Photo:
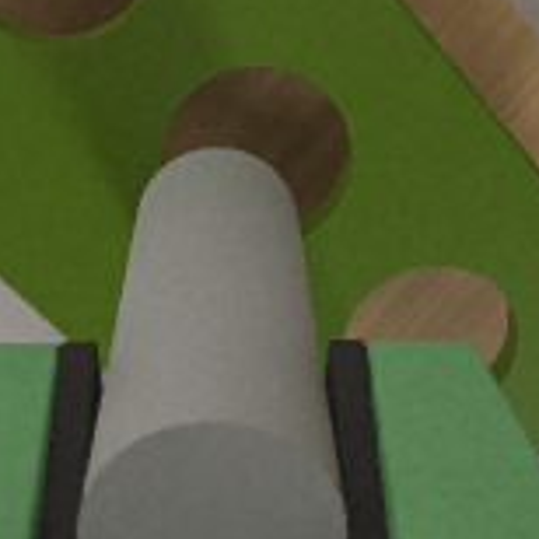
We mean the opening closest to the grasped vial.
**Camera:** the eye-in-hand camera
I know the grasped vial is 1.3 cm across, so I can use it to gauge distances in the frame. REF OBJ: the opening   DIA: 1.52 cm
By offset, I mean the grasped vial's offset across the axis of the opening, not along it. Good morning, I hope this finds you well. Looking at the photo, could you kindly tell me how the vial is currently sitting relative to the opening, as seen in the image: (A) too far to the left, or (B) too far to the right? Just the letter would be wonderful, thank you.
A
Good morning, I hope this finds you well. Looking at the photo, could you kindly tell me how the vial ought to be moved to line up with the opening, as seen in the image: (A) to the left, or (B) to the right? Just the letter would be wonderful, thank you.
B
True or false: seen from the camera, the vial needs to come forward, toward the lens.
True
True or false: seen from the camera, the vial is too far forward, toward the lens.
False
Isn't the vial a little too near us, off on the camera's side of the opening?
No
